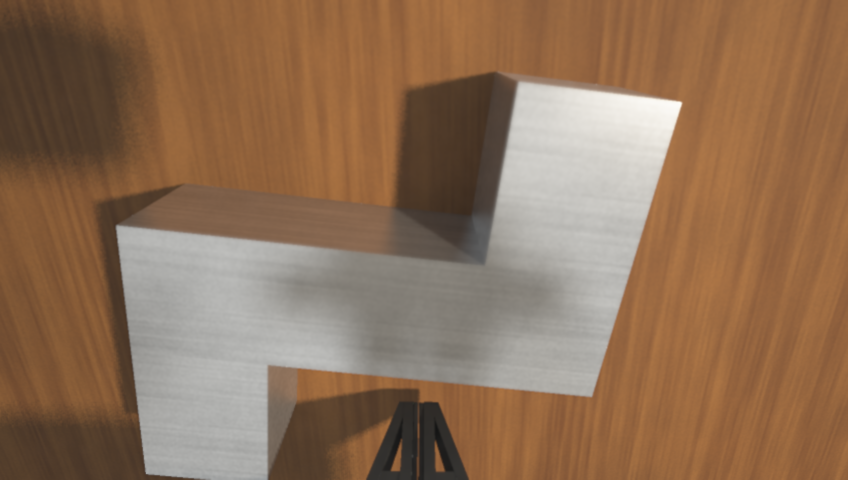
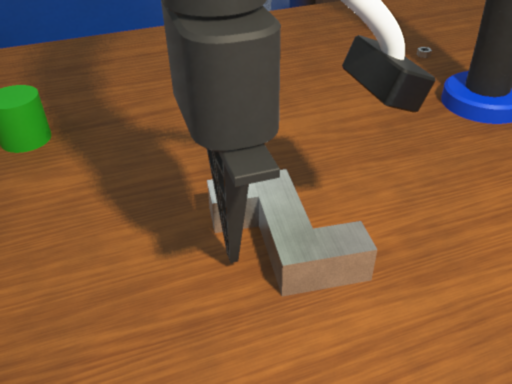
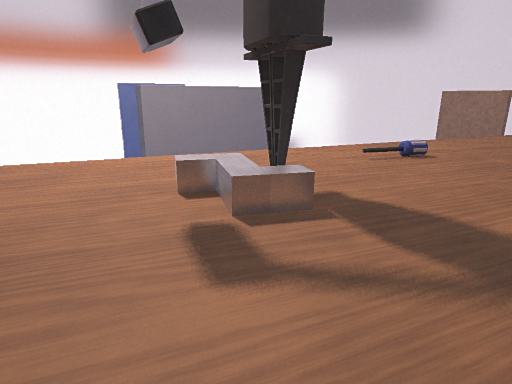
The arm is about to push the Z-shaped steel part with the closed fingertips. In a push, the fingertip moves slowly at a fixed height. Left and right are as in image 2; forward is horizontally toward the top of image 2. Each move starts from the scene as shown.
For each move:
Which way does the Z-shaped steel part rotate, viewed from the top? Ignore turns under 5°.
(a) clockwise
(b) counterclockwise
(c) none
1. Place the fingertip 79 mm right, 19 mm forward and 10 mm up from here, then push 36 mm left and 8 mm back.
a
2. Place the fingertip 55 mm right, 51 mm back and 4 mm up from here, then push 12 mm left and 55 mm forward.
c
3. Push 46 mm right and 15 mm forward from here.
b
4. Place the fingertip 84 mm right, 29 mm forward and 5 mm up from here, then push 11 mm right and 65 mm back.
a
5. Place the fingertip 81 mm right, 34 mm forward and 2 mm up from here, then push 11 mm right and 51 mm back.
a
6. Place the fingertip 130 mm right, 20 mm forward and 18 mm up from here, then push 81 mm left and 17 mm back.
a
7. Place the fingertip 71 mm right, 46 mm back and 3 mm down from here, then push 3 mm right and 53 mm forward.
b
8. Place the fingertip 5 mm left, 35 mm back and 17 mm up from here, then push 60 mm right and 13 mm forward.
b
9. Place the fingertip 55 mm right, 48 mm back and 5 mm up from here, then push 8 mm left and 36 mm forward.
c
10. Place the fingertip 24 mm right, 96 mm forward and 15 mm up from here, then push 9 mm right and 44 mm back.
c
